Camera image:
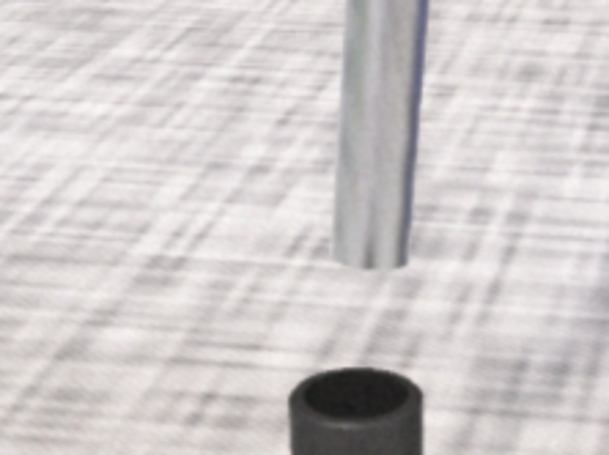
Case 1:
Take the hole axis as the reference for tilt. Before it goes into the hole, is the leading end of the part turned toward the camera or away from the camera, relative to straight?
toward

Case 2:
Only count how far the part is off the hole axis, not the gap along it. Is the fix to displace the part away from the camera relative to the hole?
No

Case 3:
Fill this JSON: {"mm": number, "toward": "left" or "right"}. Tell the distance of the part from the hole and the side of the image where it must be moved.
{"mm": 2.1, "toward": "left"}

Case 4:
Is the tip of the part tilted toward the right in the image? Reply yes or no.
no

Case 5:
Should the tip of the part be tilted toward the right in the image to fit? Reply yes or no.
yes
